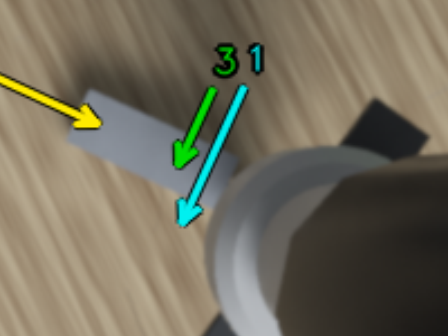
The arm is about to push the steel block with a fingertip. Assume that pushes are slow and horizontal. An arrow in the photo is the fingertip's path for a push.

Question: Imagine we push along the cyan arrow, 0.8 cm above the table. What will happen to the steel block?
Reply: It slides, and turns clockwise by about 50° (seen from above).
